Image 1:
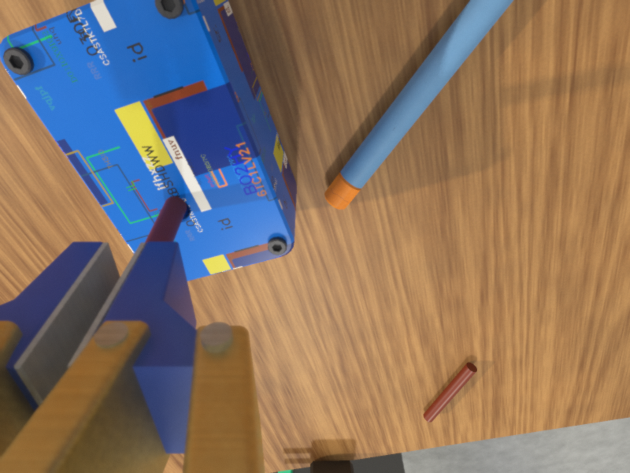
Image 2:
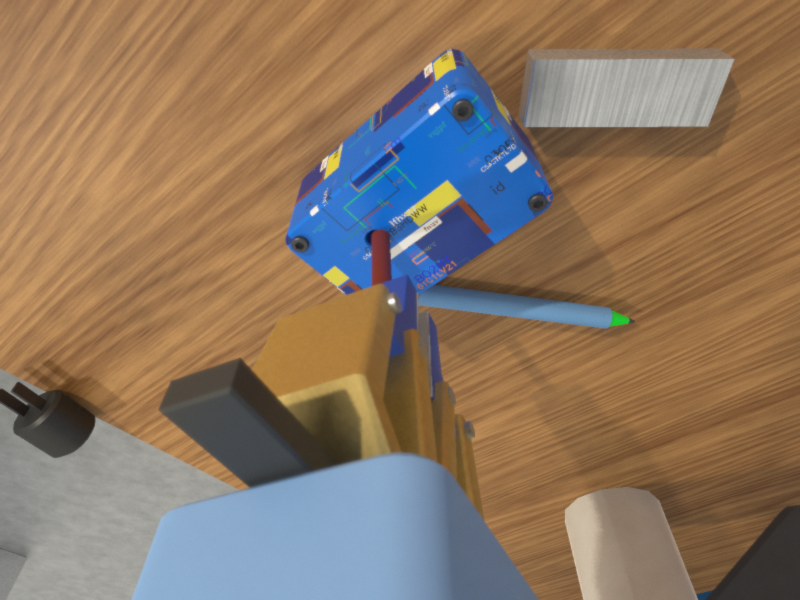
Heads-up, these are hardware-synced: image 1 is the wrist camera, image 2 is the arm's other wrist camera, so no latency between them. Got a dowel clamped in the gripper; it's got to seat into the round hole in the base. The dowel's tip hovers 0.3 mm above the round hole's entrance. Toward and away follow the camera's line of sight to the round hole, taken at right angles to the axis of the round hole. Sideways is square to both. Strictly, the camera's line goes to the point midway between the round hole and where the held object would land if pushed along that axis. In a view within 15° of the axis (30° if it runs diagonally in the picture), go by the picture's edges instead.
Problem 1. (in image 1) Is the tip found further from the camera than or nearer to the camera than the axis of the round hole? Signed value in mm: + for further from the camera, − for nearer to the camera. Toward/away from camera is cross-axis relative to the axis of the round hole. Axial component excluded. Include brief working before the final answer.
Image 1: tip at (175, 205), round hole at (178, 210)
Image 2: tip at (380, 237), round hole at (376, 239)
Let g be the gap along the axis, d the offset away from image 1's camera, and s the offset to the right in image 1
s ≈ -1.3 mm
In image 1 it looks -1.0 mm out along the axis: 0.57 g + 0.82 d + 0.01 s = -1.0
In image 2 it looks 1.4 mm across the axis (right is positive): -1.0 d - 0.07 s = 1.4
Solving: g = 0.2 mm, d = -1.3 mm
Final answer: -1.3
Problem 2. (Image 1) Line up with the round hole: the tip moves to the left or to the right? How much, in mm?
right, 1.3 mm
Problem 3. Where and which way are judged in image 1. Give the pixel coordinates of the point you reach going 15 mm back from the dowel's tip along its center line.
(163, 232)
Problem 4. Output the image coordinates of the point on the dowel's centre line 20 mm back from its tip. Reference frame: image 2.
(381, 274)
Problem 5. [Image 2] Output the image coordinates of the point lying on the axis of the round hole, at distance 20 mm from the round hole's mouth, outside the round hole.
(374, 275)
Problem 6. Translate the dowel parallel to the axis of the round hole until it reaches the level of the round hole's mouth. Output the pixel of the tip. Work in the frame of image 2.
(380, 236)
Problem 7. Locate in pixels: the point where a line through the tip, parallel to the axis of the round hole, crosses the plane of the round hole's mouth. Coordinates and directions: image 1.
(176, 205)
